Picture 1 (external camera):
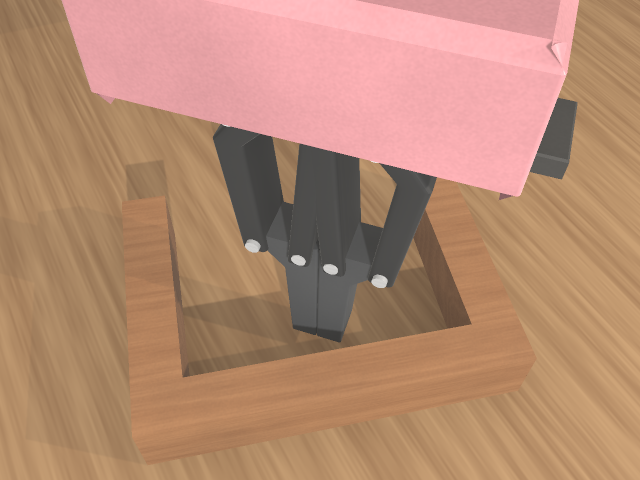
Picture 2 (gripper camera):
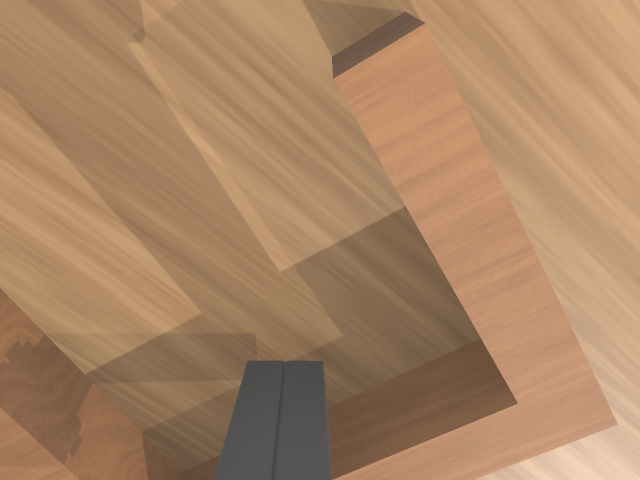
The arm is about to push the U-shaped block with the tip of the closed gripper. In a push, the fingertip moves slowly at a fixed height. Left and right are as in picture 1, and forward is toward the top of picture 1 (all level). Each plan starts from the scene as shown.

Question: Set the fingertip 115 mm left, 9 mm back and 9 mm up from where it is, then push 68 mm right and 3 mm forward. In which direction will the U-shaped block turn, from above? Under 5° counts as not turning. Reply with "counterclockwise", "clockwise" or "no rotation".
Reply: no rotation

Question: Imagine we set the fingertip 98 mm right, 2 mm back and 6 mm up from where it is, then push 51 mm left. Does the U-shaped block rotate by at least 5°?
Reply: No.

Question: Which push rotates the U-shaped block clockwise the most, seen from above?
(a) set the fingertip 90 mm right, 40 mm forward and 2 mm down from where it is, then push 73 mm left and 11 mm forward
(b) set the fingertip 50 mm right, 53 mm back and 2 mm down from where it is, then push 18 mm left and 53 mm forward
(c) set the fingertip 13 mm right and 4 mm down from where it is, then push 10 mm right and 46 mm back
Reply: (c)
